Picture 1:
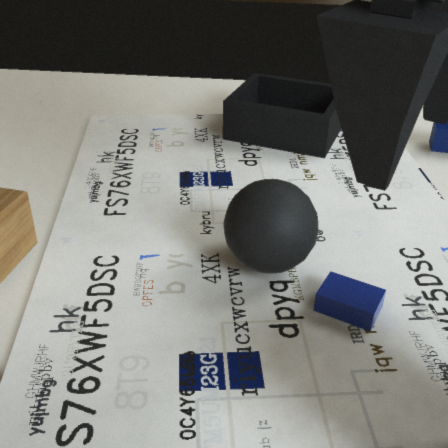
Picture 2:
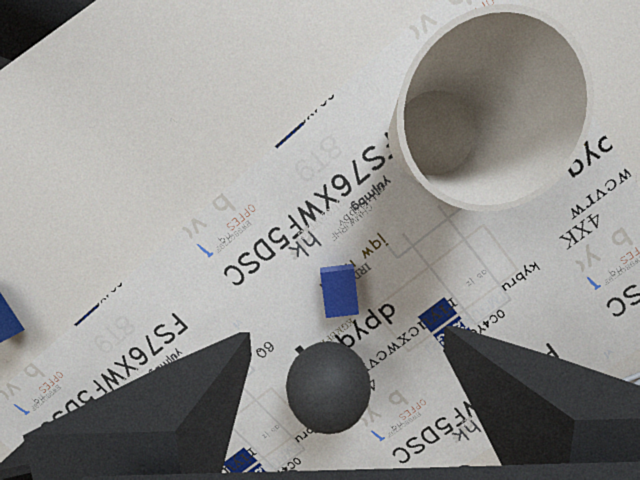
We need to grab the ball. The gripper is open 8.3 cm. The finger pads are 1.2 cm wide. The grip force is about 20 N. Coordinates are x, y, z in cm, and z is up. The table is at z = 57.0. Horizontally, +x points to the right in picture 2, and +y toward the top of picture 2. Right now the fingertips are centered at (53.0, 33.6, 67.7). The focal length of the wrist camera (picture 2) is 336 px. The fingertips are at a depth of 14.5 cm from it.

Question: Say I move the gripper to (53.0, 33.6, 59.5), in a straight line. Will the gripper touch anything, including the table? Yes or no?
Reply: No

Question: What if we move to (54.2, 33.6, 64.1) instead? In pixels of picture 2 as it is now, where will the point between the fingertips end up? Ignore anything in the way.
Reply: (364, 308)

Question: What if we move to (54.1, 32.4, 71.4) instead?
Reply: (391, 429)

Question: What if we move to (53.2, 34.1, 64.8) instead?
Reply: (346, 303)

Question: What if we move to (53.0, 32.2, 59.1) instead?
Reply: (336, 299)
